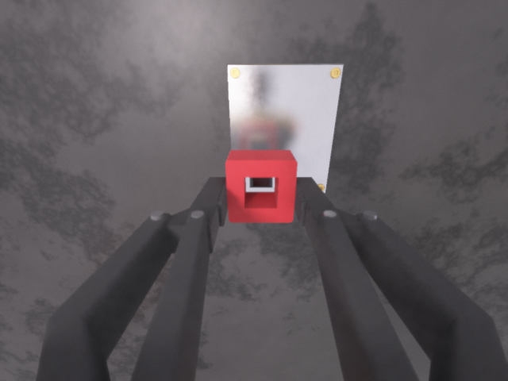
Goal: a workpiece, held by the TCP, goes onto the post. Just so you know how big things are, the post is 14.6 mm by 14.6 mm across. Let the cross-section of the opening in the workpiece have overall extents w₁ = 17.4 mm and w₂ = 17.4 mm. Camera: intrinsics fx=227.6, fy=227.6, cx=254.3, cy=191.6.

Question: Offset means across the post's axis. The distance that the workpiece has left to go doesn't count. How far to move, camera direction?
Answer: 1.0 mm away from the camera.
